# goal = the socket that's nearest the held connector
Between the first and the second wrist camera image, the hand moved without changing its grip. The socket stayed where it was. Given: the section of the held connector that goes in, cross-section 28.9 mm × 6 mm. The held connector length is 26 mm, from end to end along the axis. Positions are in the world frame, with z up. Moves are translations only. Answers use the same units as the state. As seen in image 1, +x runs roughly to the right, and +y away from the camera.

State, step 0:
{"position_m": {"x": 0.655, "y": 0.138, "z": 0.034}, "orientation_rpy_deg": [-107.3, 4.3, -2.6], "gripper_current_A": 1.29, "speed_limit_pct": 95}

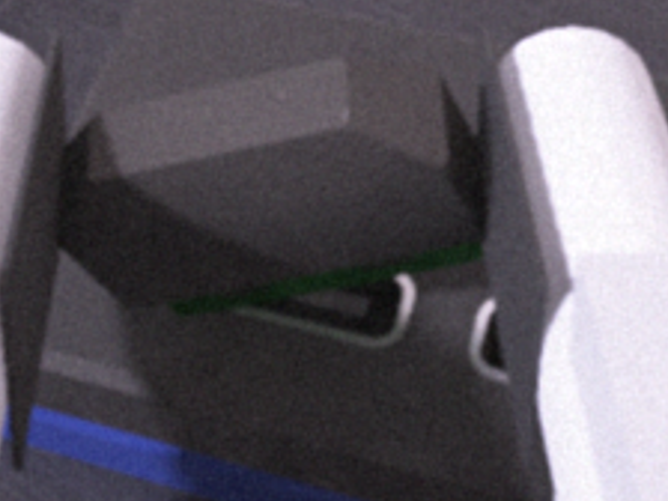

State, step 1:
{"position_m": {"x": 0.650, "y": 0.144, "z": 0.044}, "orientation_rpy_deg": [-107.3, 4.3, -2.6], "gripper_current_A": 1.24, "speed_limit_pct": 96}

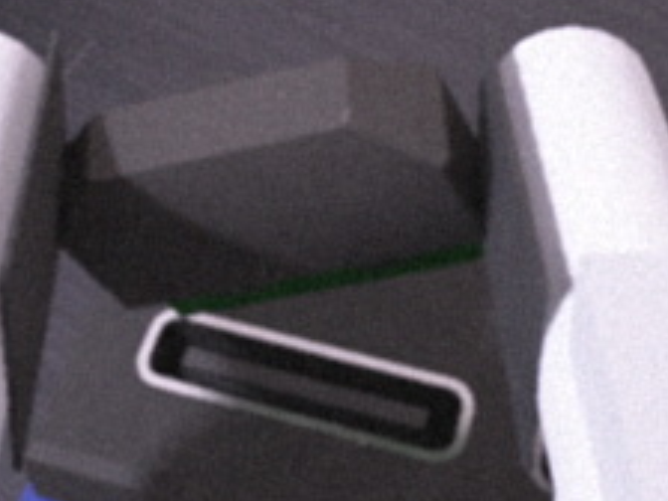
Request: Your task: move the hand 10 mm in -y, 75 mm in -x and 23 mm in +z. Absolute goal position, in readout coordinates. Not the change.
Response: {"x": 0.575, "y": 0.134, "z": 0.067}
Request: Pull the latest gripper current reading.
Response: 1.24 A
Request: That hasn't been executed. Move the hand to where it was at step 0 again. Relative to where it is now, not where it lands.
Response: {"x": 0.005, "y": -0.006, "z": -0.010}
